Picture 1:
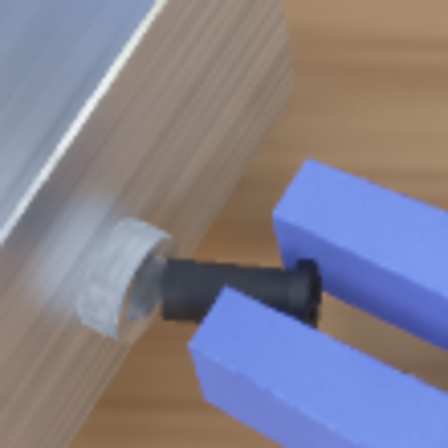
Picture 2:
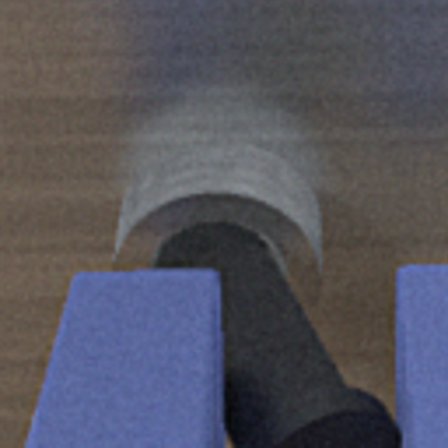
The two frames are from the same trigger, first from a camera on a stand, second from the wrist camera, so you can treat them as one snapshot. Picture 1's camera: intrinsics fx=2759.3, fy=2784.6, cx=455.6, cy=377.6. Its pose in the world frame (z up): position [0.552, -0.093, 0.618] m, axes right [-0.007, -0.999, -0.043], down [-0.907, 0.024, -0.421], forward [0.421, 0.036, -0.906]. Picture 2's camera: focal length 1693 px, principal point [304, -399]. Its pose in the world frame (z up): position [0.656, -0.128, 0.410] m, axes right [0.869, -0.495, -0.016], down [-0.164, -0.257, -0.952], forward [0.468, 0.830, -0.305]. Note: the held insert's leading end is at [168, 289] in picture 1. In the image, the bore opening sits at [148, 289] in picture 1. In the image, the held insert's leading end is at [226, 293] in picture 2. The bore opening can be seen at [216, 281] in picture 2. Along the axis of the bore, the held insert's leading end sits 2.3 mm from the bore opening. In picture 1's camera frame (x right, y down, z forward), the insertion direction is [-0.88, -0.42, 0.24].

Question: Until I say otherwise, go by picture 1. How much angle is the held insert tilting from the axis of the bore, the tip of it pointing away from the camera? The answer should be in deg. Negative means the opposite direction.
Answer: -6
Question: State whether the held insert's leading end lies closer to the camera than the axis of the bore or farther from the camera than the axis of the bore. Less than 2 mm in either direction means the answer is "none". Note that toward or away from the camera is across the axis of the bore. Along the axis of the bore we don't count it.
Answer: none
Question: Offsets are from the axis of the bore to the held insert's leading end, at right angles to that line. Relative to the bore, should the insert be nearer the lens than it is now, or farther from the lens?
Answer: Farther
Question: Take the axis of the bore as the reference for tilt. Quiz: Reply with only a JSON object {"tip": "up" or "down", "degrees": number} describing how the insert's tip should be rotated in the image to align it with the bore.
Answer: {"tip": "up", "degrees": 20}
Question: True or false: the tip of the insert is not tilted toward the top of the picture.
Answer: True
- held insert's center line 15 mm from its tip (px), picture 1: [296, 301]
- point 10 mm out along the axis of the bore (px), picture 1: [223, 326]
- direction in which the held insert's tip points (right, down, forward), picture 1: [-0.99, -0.10, 0.12]
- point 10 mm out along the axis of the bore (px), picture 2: [210, 399]
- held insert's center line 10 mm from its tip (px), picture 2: [282, 402]
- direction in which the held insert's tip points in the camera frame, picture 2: [-0.36, -0.25, 0.90]
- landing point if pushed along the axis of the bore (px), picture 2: [228, 268]
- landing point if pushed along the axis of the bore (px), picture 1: [151, 280]
